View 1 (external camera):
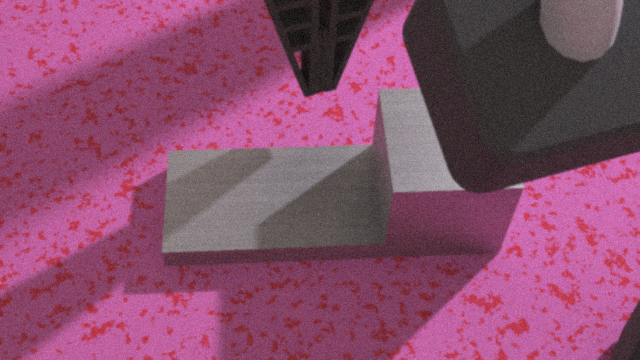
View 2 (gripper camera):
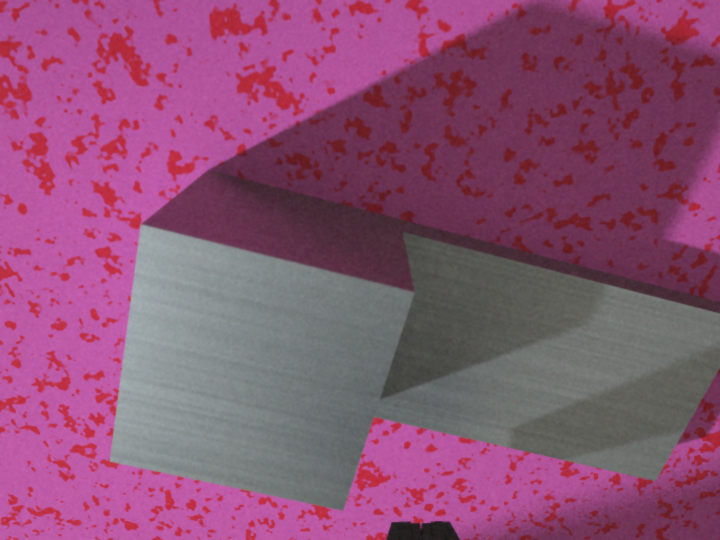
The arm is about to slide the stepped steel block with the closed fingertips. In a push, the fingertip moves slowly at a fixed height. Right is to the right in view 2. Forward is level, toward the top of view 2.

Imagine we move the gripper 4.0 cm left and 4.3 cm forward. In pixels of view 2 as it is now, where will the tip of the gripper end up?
[217, 363]

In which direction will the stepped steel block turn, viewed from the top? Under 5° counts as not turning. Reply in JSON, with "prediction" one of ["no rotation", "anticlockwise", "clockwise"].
{"prediction": "clockwise"}

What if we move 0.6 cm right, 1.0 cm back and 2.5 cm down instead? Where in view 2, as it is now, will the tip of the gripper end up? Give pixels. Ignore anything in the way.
[432, 491]

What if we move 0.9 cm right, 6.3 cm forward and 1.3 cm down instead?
[475, 239]

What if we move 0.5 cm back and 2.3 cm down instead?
[411, 479]
